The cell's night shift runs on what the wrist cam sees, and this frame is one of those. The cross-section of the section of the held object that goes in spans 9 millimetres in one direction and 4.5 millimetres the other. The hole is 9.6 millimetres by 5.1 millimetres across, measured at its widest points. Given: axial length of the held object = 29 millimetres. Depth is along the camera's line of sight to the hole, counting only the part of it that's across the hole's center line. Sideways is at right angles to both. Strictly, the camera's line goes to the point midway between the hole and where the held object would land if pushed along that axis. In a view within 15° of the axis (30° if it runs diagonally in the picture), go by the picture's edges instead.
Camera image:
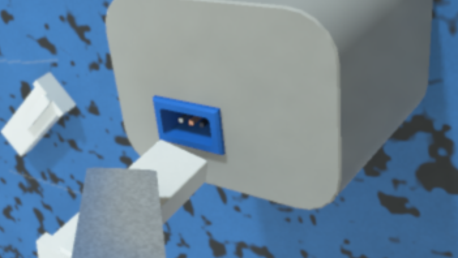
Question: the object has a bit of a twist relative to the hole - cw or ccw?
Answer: cw
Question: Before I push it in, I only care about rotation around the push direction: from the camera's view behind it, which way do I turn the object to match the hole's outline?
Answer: Counterclockwise
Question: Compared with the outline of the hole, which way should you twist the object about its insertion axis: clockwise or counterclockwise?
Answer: Twist it counterclockwise.
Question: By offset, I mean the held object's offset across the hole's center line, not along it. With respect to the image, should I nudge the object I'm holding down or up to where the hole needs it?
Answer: up
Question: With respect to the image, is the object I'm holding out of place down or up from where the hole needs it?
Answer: down
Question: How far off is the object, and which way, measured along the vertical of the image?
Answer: 4 mm toward the bottom
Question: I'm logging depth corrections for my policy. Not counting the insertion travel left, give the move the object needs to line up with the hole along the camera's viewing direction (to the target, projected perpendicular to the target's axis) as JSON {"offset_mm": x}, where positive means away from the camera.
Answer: {"offset_mm": -2}
